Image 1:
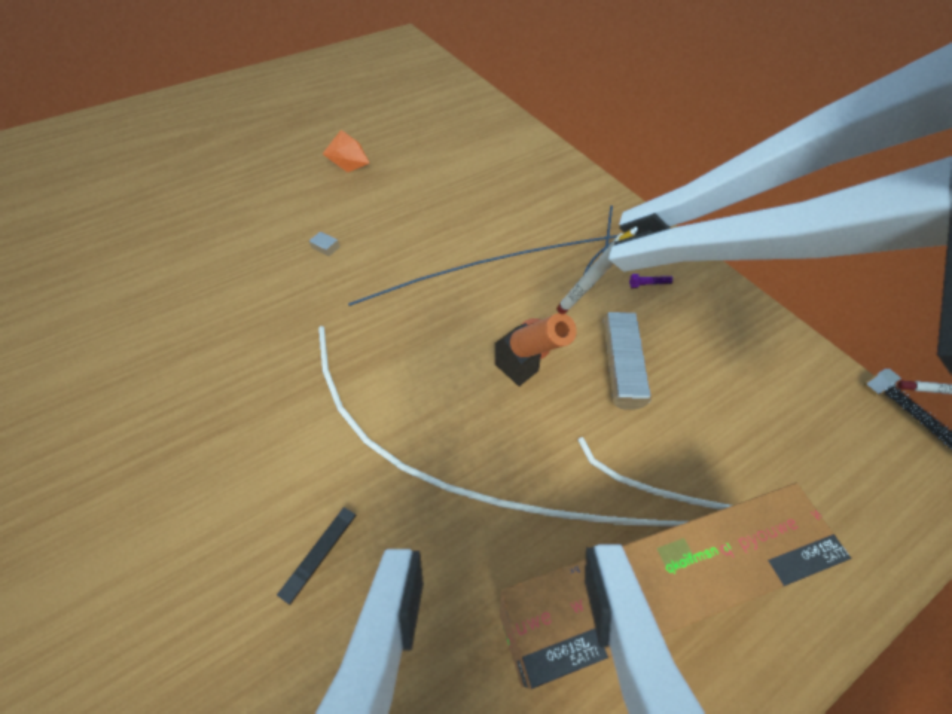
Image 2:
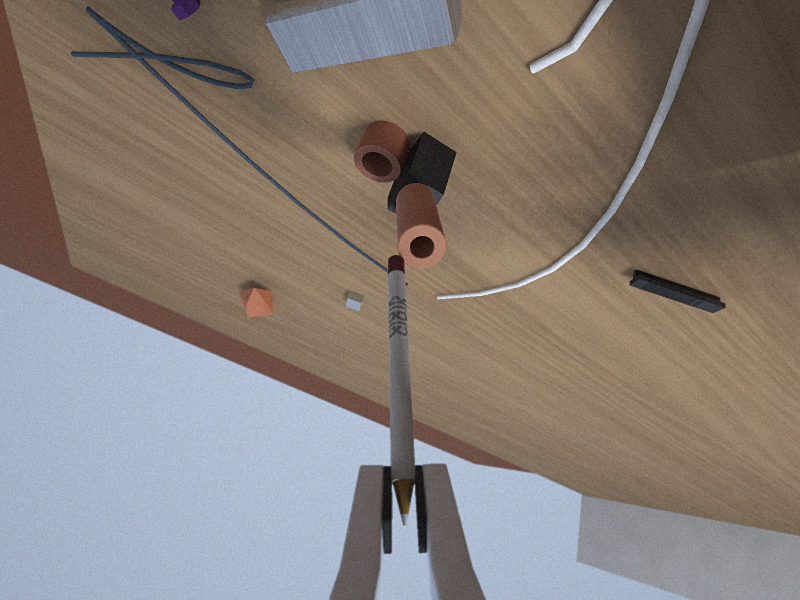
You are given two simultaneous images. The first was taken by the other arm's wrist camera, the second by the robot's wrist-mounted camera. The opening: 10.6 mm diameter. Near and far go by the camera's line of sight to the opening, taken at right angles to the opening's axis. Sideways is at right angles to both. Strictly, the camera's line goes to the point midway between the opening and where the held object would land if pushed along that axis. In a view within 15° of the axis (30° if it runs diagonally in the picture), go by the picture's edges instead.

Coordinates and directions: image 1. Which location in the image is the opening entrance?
(562, 329)

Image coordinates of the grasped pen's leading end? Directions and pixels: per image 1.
(561, 309)

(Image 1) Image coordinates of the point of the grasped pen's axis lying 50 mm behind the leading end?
(589, 279)

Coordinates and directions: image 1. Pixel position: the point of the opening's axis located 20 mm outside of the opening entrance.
(579, 323)

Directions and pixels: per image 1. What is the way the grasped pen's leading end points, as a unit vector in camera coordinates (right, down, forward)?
[-0.14, 0.21, 0.97]

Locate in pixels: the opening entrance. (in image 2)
(422, 247)

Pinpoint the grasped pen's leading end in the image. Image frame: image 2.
(396, 259)

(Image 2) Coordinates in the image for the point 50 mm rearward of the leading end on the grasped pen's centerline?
(399, 353)

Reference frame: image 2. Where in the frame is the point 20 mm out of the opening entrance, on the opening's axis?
(425, 269)

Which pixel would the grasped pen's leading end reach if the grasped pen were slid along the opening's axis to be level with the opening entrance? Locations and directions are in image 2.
(396, 258)

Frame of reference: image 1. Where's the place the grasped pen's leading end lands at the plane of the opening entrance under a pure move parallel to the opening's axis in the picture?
(560, 309)

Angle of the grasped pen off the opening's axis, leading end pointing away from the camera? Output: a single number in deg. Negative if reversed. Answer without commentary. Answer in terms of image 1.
10

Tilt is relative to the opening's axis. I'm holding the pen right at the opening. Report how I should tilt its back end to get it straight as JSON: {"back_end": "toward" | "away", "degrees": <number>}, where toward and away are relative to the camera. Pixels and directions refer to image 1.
{"back_end": "away", "degrees": 10}

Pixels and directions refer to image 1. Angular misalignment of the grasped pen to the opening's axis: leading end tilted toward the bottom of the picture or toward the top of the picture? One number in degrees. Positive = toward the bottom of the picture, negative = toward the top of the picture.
10

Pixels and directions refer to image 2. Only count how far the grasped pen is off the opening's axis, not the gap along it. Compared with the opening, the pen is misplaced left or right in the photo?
Left

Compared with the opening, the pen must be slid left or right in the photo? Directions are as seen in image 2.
Right
